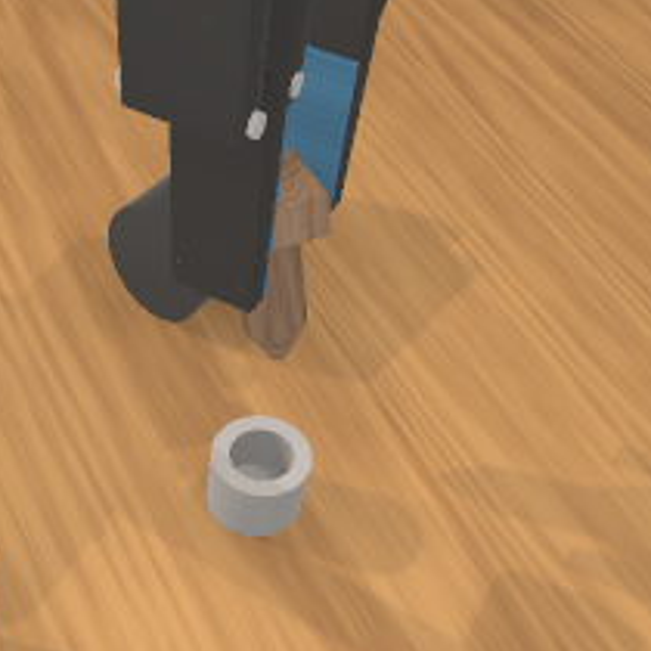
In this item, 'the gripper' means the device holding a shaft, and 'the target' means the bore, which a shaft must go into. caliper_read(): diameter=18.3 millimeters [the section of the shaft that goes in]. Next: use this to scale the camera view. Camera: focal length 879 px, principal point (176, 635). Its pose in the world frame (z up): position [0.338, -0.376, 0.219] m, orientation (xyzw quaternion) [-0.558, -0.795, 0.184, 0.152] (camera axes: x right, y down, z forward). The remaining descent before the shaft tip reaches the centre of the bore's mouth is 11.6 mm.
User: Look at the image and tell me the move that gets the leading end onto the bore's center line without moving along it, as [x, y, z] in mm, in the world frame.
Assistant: [27.7, 4.6, 0.0]
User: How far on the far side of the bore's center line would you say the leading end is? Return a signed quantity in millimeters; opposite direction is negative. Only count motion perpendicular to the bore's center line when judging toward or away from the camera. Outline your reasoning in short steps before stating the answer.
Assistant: Leading end at (279, 353), bore at (261, 454)
Gap along the axis ≈ 11.6 mm
Pushed straight in, it lands at (273, 382)
Its miss has a component of 73.2 px farther from the camera
Scale that way ≈ 2.61 px/mm
Offset = 73.2 / 2.61 = 28.0 mm
=> 28.0
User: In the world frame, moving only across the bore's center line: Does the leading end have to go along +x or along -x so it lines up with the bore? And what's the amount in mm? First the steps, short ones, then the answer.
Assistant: Move right ≈ 0.4 mm, along [-0.15, 0.99, 0.00]
Move farther from the camera ≈ -28.1 mm, along [-0.99, -0.15, 0.00]
x: 0.4 × -0.15 + -28.1 × -0.99 = 27.8 mm
=> +x, 27.8 mm
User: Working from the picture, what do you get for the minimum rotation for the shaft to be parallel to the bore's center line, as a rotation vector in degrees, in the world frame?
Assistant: [-16, 4, 0]
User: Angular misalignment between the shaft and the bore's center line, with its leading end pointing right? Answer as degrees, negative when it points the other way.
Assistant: 15
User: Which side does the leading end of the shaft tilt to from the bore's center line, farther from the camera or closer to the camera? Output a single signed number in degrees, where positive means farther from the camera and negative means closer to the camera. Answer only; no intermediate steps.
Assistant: -7
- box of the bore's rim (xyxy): [229, 429, 294, 480]
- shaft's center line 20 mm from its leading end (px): (270, 292)
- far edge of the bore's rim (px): (266, 430)
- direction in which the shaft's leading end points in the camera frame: [0.20, 0.59, 0.78]
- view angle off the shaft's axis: 54 deg
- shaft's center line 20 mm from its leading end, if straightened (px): (289, 298)
